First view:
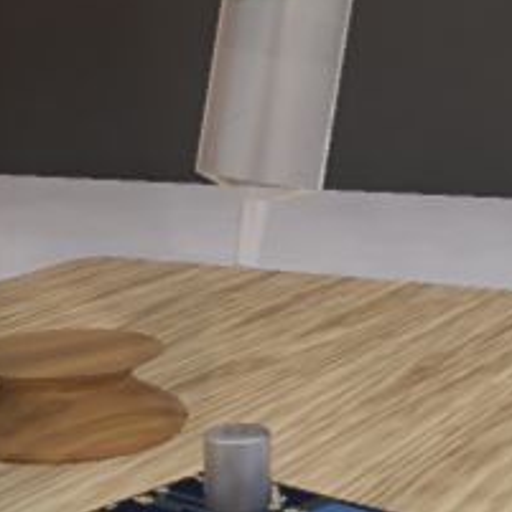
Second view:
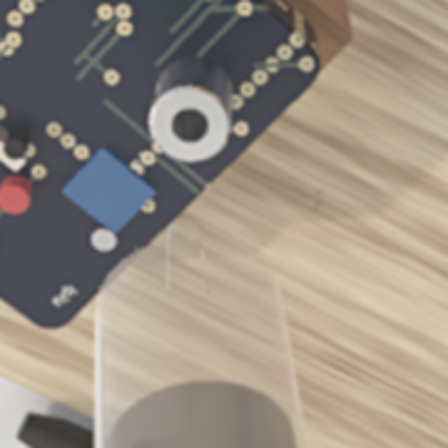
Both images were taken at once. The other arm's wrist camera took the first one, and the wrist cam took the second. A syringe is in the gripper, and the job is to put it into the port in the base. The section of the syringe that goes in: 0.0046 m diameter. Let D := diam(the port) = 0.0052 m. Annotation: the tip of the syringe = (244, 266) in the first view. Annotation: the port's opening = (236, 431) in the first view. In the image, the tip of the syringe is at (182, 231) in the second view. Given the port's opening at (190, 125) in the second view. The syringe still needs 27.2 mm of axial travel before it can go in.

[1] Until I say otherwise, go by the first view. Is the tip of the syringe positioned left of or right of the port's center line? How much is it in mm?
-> 2.0 mm right

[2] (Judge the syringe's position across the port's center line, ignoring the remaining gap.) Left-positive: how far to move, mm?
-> 2.0 mm

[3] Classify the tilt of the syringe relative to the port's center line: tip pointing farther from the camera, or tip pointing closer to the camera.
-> closer

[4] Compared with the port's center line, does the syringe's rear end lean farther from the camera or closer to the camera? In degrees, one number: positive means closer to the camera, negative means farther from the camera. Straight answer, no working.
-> -6.2

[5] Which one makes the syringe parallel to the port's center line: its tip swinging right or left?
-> right

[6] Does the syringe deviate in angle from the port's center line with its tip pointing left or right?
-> left
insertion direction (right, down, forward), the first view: [0.01, 0.98, 0.19]
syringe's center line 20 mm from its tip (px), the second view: (192, 347)
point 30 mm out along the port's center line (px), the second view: (175, 226)
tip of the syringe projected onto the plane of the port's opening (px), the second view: (194, 139)
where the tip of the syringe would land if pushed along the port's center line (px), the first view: (249, 430)
